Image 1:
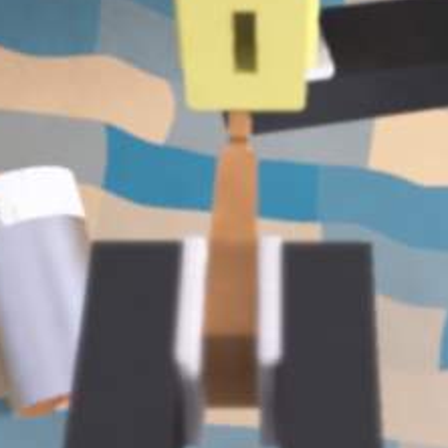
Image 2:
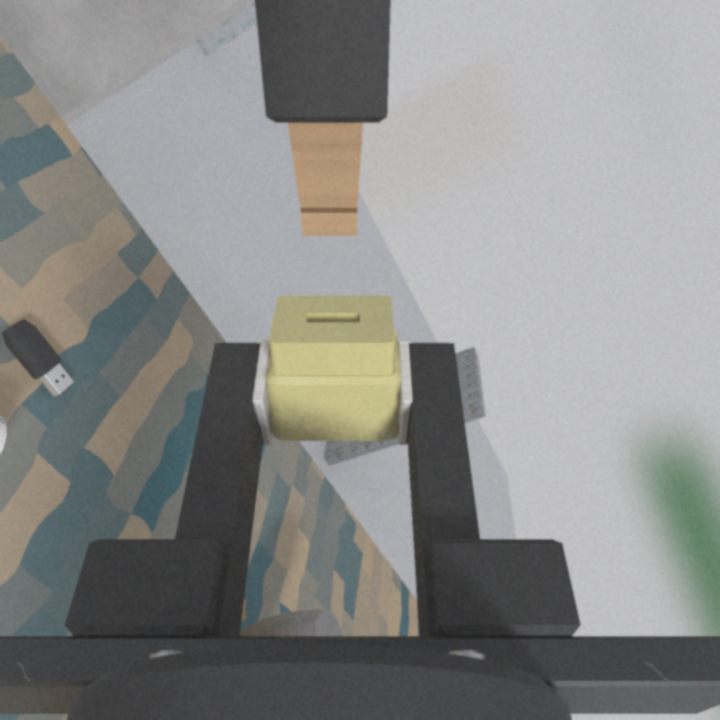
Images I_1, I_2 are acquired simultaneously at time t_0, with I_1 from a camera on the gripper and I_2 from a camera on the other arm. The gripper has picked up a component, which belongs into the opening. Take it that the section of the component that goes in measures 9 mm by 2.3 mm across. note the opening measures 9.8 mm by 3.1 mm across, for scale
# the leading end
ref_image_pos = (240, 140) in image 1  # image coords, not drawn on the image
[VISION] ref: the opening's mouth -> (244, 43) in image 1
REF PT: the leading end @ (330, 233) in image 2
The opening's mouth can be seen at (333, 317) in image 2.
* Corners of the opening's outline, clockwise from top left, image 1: (230, 10), (256, 11), (257, 73), (232, 73)
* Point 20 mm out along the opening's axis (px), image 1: (239, 159)
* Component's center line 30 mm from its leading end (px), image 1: (231, 355)
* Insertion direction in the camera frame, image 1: [0.01, -0.77, 0.63]
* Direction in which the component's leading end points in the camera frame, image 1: [0.01, -0.77, 0.63]
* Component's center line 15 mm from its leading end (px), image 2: (327, 141)
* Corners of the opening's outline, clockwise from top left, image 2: (306, 313), (359, 313), (359, 322), (305, 322)
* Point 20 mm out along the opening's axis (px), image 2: (329, 216)
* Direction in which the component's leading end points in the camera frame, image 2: [0.00, 0.78, 0.62]
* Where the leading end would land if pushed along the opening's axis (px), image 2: (333, 317)
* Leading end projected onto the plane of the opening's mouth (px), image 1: (244, 43)
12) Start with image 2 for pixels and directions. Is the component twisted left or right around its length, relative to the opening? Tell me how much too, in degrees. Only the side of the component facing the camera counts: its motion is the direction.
0.0 deg
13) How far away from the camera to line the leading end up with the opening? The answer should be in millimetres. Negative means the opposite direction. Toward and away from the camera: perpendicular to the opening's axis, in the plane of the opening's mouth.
0.0
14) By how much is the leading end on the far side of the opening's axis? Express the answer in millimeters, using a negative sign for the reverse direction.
0.0
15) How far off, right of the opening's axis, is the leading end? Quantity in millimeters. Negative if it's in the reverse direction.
0.0
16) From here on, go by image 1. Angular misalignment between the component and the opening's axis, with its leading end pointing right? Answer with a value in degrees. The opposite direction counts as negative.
0.0
